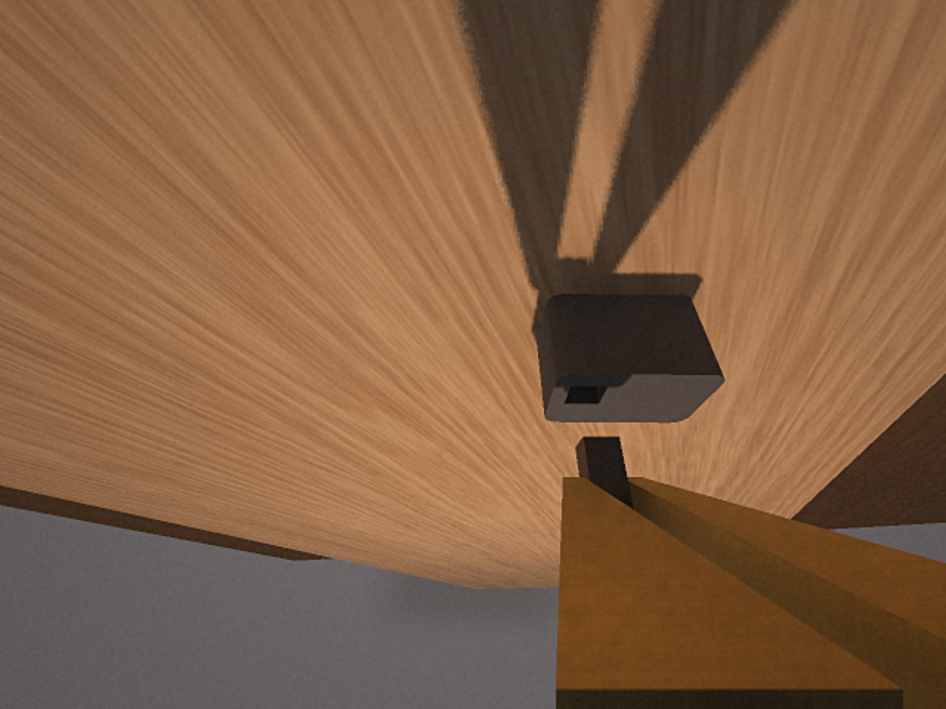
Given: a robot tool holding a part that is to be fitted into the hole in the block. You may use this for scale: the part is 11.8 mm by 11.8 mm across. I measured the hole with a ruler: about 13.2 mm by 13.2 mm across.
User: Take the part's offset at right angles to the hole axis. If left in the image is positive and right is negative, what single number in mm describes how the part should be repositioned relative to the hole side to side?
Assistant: +0.9 mm
